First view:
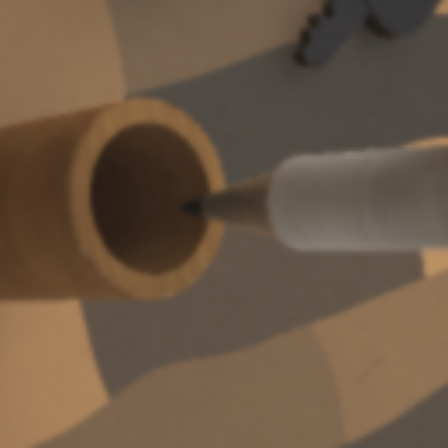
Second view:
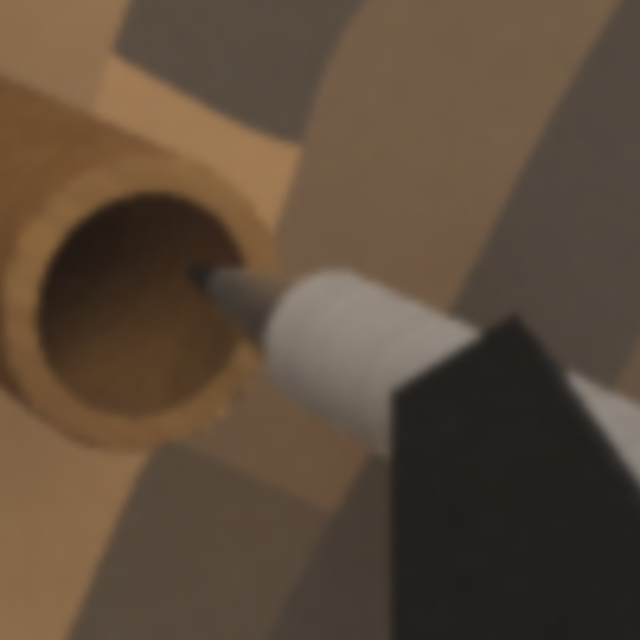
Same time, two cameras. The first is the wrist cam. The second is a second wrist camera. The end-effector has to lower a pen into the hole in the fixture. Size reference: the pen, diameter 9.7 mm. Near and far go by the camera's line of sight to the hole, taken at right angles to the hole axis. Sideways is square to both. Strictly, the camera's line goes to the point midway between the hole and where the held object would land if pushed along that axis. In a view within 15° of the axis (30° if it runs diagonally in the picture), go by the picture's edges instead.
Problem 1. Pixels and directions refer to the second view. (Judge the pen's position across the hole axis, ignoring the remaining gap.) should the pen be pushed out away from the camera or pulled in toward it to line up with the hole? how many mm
pulled in toward the camera, 2.0 mm
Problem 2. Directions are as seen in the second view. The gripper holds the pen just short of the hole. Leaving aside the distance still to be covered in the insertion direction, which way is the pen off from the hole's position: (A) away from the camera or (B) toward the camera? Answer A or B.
A
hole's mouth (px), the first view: (152, 198)
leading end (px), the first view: (183, 207)
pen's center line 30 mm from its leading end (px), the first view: (381, 199)
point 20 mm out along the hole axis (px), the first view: (272, 184)
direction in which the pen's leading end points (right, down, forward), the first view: [-0.61, -0.03, 0.79]
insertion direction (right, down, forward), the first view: [-0.60, 0.01, 0.80]
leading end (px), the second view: (192, 271)
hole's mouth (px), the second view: (144, 305)
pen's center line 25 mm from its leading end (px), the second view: (376, 366)
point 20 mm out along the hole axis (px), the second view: (271, 381)
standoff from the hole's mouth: 0.2 mm
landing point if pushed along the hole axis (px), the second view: (191, 270)
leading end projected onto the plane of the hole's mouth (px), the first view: (182, 208)
